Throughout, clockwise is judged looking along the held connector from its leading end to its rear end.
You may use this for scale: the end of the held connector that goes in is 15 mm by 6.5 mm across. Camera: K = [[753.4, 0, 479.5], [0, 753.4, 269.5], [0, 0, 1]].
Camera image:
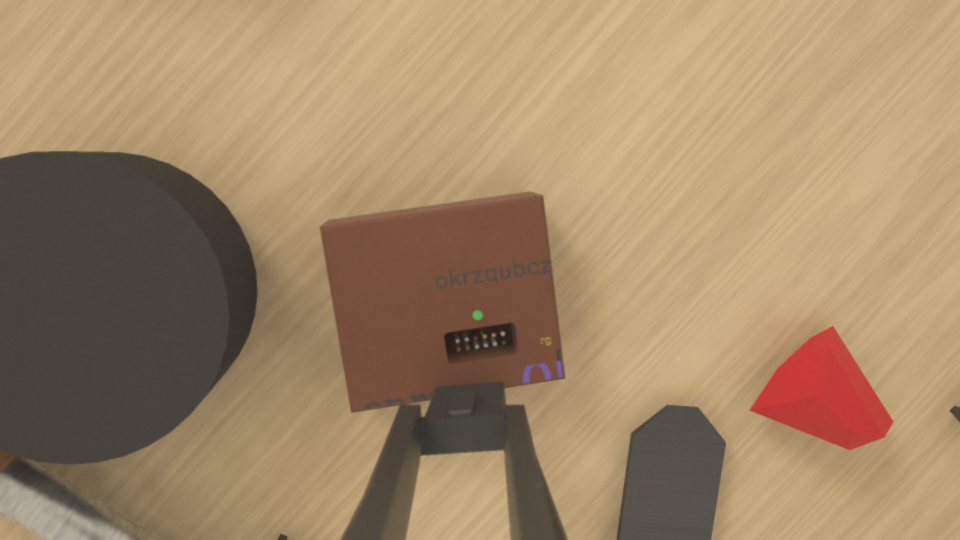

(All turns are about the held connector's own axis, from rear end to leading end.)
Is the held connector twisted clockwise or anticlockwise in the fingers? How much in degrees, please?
clockwise, 5°
